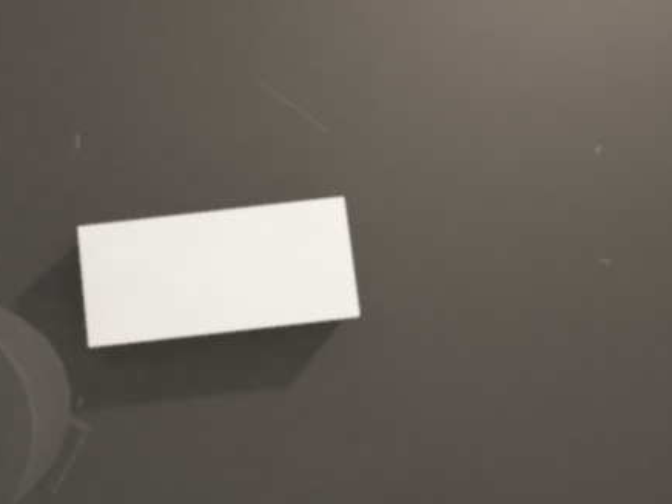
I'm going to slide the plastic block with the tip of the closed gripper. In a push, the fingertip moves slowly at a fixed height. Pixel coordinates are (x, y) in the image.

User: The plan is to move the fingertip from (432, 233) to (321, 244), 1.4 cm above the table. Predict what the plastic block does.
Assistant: It slides along with almost no turn.
